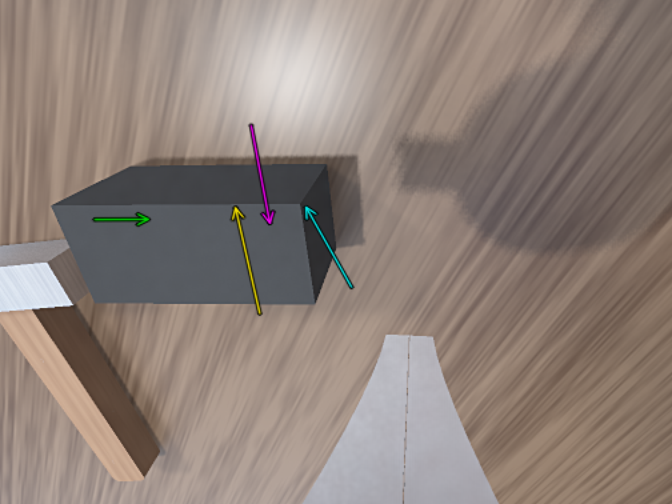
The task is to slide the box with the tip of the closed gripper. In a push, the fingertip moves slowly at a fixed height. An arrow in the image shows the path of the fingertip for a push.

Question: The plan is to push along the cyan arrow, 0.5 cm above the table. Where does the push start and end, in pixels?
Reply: From (351, 287) to (306, 207)

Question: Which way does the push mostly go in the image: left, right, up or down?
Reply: up

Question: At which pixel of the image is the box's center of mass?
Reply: (216, 230)

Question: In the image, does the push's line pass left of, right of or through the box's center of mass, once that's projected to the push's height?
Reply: Right of it

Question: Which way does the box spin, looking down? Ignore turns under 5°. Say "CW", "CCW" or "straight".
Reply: CCW
